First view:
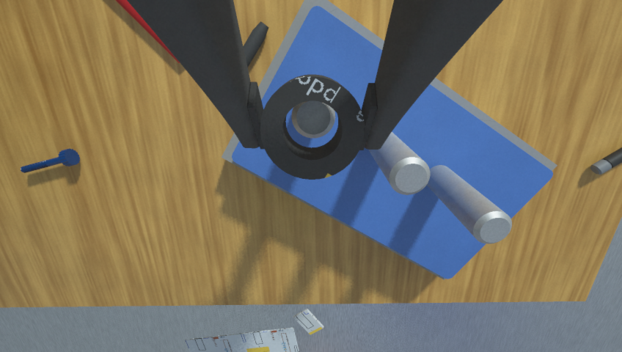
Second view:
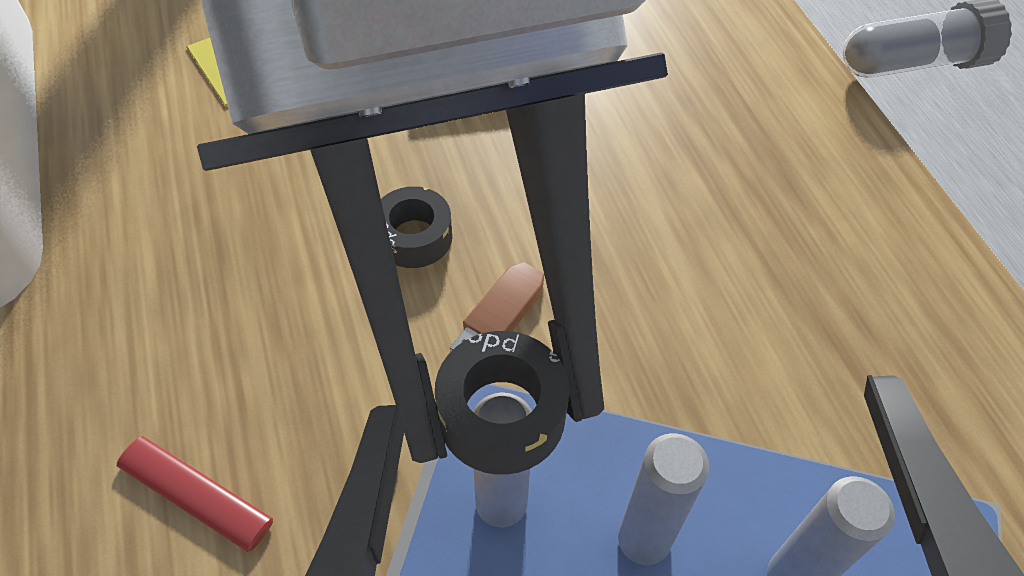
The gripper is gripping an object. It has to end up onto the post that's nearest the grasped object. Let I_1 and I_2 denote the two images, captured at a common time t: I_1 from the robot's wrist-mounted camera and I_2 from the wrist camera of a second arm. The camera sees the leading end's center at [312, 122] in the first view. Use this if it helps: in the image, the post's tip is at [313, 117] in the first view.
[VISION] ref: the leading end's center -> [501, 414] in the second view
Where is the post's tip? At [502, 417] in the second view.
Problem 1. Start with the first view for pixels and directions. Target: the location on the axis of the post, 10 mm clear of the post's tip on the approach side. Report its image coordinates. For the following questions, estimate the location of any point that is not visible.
[313, 123]

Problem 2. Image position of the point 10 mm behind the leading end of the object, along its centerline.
[312, 128]

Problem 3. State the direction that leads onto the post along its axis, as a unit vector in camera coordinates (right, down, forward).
[0.00, -0.37, 0.93]

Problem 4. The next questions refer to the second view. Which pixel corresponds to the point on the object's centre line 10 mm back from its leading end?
[501, 397]

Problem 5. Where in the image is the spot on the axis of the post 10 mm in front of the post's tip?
[502, 400]

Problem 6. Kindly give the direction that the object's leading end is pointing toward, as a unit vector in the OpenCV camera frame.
[-0.02, 0.57, 0.82]

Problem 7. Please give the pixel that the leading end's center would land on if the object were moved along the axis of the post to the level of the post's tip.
[501, 421]

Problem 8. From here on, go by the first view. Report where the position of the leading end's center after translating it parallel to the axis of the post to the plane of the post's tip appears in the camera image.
[312, 120]

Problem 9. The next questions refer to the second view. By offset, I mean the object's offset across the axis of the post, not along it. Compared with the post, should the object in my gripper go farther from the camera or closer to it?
It should go farther from the camera.

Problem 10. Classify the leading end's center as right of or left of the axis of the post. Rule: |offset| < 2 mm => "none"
none

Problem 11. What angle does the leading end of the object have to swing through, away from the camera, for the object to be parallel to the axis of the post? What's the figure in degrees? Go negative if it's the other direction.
0
